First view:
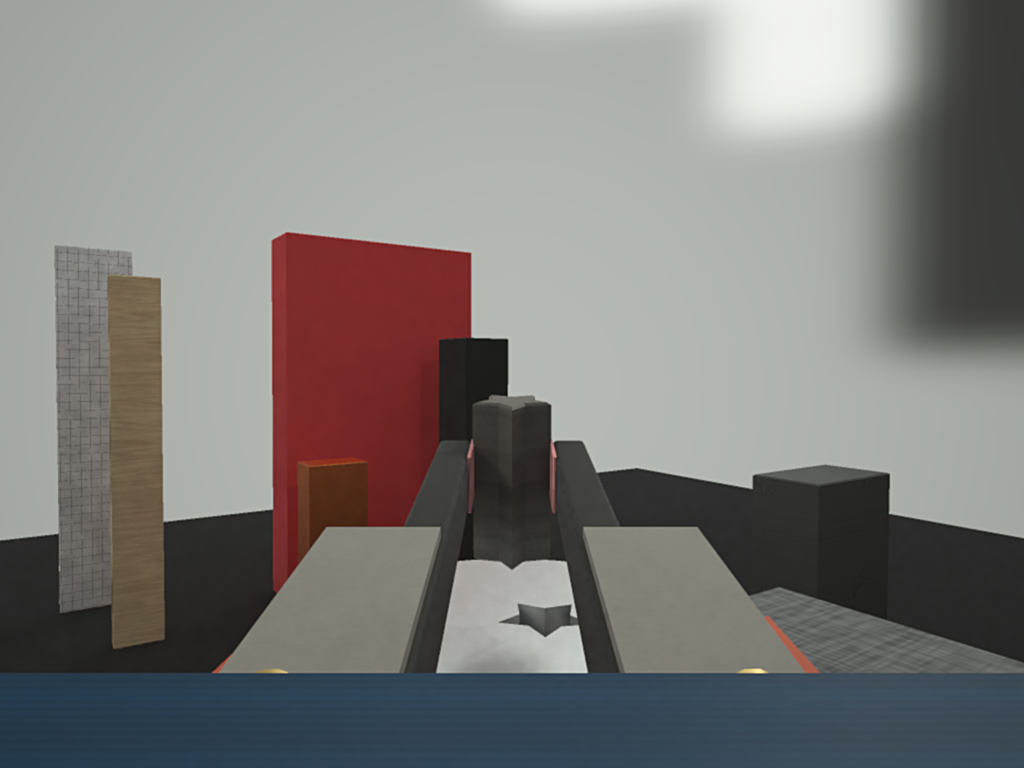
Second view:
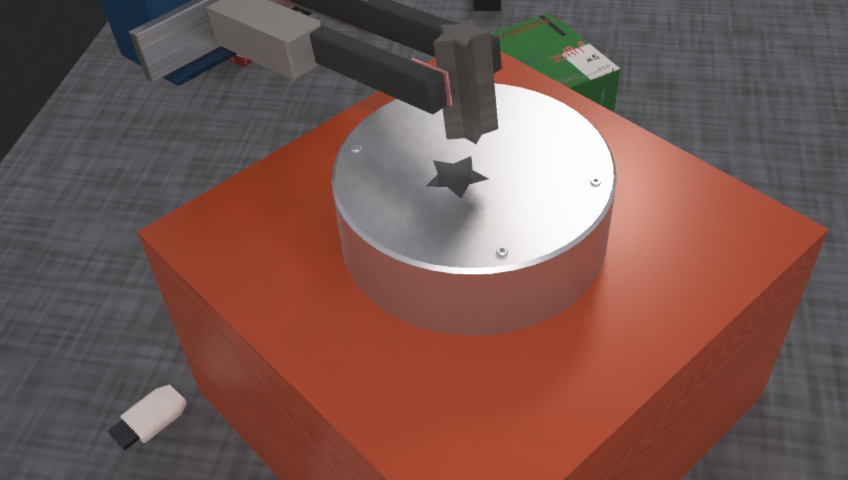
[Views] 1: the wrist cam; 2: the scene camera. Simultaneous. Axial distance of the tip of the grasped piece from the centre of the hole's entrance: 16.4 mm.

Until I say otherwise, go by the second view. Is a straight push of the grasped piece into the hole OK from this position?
No. Swing the grasped piece's top 5.0 degrees right and 5.2 degrees closer to the camera, pivoting on its tip. Roll it 2.3 degrees clockwise, as seen from its top. Move the grasped piece 5.9 mm left and 6.4 mm closer to the camera. Then push it straight in.
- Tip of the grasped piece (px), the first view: (512, 555)
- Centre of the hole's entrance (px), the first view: (544, 617)
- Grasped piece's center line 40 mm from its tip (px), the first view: (512, 404)
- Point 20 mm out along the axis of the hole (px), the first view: (545, 541)
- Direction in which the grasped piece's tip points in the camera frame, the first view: [0.00, 0.99, 0.15]
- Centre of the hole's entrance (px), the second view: (456, 175)
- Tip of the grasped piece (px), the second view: (471, 130)
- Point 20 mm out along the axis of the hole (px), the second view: (455, 134)
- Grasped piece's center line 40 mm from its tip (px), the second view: (460, 33)
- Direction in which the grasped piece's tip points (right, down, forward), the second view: [0.14, 0.75, 0.65]
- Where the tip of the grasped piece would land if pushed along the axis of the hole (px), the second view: (471, 164)
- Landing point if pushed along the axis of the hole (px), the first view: (511, 617)
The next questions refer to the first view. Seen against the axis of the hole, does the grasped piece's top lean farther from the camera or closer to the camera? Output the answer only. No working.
Closer
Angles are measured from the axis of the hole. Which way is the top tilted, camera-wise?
Toward the camera.
